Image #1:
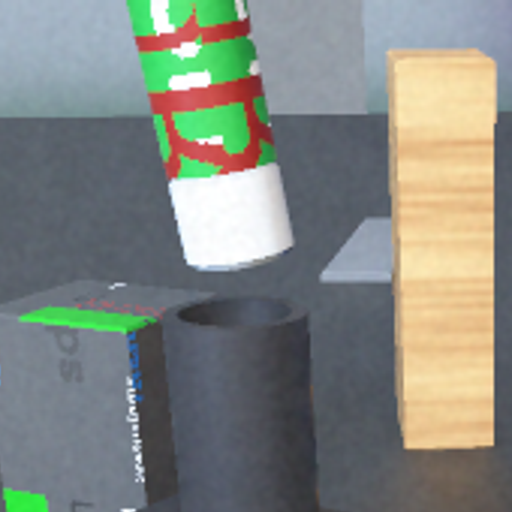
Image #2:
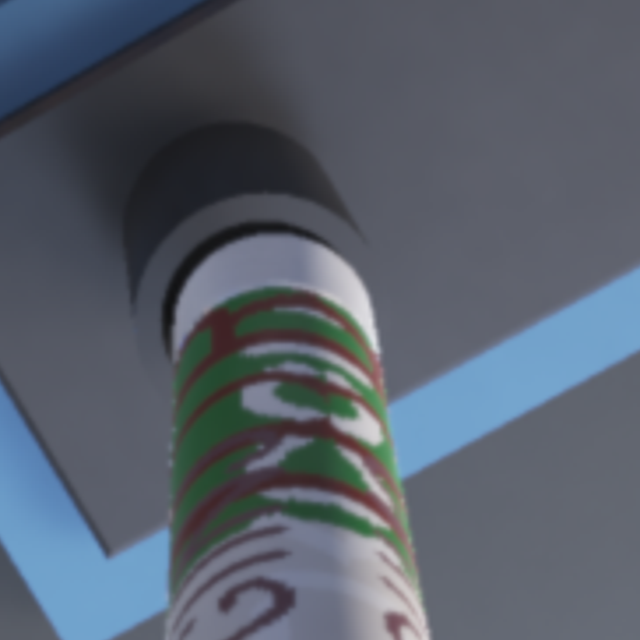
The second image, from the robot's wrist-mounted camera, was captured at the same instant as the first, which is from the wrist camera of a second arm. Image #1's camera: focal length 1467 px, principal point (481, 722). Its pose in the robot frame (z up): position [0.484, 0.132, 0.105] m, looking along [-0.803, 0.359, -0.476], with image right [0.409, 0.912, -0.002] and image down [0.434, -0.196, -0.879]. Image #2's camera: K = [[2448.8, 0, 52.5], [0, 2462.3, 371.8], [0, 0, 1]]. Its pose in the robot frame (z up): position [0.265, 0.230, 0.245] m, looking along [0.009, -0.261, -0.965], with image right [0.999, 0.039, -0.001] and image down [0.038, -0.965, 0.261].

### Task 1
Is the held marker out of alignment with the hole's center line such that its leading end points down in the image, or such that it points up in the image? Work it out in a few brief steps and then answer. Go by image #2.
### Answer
Leading end at (272, 322)
30 mm back along its center line: (285, 493)
If it were straight, that would be at (312, 437)
The difference has a component of 57.7 px down in the image
At about 15.08 px/mm, that's 57.7 / 15.08 = 3.8 mm
Its tail end leans asin(3.8 / 30) = 7° that way, so its leading end points up in the image
=> up

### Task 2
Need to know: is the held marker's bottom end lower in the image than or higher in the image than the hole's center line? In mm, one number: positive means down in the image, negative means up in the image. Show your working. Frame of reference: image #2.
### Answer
Leading end at (272, 322), hole at (262, 320)
Gap along the axis ≈ 7.0 mm
Pushed straight in, it lands at (265, 301)
Its miss has a component of 19.4 px up in the image
Scale that way ≈ 12.51 px/mm
Offset = 19.4 / 12.51 = 1.6 mm
=> -1.6

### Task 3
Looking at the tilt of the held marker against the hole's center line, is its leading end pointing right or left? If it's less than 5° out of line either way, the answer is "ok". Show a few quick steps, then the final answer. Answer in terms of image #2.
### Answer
Leading end at (272, 322)
30 mm back along its center line: (285, 493)
If it were straight, that would be at (312, 437)
The difference has a component of 25.8 px left
At about 15.69 px/mm, that's 25.8 / 15.69 = 1.6 mm
Its tail end leans asin(1.6 / 30) = 3° that way, so its leading end points right
=> ok
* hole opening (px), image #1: (234, 312)
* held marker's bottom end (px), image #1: (242, 259)
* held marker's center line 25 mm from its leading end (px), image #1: (199, 60)
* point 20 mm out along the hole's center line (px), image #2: (285, 389)
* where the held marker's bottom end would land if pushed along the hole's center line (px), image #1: (246, 311)

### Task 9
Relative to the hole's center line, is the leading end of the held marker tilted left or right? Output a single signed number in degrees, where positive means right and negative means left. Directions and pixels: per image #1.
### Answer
8

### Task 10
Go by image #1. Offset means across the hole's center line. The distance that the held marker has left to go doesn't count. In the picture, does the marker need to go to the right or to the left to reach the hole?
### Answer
It needs to go to the left.

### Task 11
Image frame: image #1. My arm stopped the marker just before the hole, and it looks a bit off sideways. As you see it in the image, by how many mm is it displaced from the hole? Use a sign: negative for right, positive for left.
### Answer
-1.5 mm
